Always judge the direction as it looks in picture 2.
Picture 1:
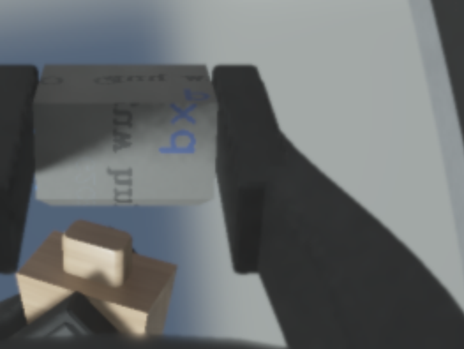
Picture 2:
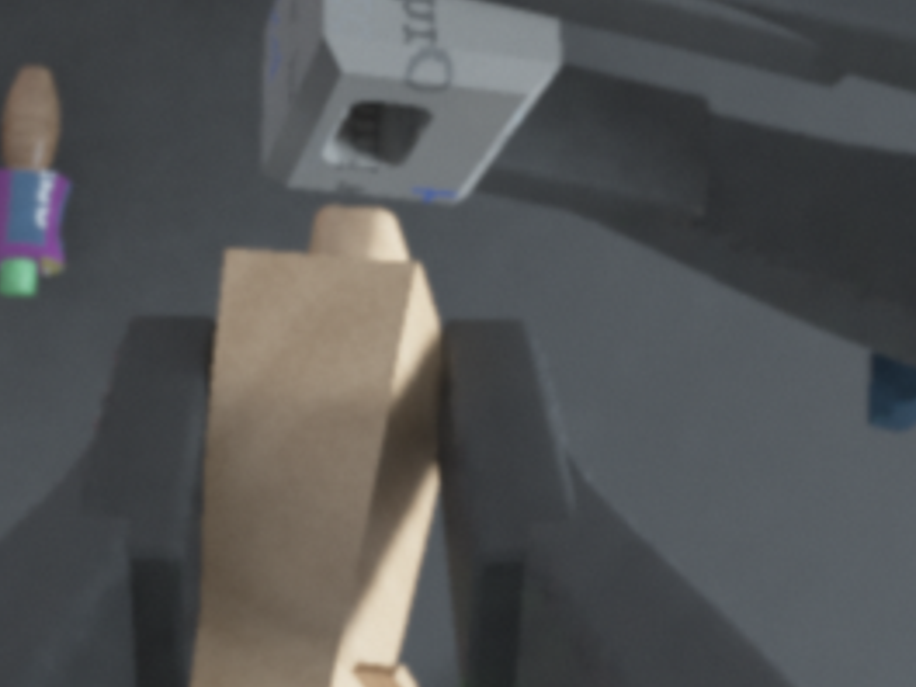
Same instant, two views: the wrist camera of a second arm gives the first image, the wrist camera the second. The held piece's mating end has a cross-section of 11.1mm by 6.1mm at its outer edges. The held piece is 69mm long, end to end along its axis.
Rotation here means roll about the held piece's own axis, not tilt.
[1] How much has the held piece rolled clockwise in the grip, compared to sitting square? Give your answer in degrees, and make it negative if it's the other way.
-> -11
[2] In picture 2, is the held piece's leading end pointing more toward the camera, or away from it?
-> away
